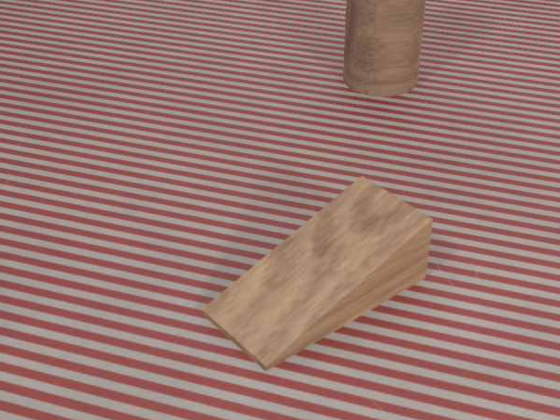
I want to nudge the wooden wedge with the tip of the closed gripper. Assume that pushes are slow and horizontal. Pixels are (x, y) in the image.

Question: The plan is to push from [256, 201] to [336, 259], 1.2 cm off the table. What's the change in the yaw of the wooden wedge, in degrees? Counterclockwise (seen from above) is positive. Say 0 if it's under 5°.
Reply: 0
